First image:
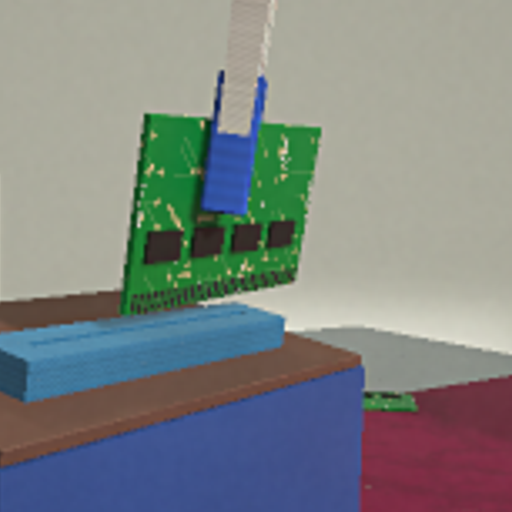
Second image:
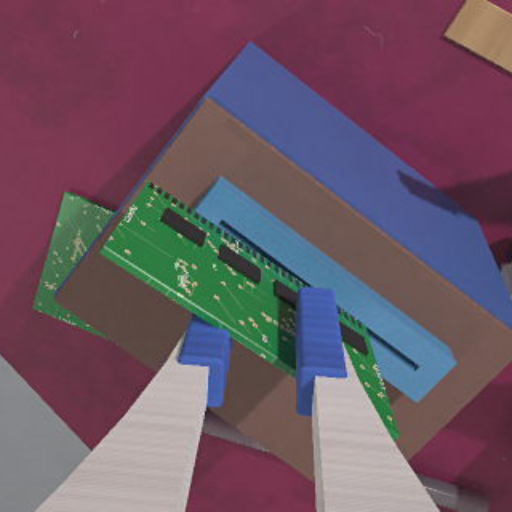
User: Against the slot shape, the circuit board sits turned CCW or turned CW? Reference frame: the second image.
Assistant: CCW
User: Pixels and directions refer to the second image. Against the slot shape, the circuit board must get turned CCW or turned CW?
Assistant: CW
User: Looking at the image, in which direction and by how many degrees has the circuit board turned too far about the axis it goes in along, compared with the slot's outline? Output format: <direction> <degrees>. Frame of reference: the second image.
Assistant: counterclockwise 2
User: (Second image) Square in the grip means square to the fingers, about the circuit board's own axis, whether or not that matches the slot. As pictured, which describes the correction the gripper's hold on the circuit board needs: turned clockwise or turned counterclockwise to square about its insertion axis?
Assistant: It needs to be turned counterclockwise.
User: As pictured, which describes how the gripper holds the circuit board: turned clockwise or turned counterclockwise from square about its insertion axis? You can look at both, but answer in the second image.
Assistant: It's held turned clockwise from square.
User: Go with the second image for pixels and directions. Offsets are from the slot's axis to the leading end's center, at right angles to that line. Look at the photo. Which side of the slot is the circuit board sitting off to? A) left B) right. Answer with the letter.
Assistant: A
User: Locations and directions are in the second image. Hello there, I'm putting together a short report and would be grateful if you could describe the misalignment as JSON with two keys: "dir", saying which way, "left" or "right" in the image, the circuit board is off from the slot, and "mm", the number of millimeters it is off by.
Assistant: {"dir": "left", "mm": 14.9}
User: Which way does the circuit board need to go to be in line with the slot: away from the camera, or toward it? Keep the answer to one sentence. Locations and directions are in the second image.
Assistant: It needs to go away from the camera.
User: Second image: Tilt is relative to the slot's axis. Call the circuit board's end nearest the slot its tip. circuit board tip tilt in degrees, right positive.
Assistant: -2
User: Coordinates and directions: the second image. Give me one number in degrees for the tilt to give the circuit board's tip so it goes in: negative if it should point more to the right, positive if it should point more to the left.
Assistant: -2°
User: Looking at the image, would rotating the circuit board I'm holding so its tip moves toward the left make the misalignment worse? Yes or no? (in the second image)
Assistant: Yes
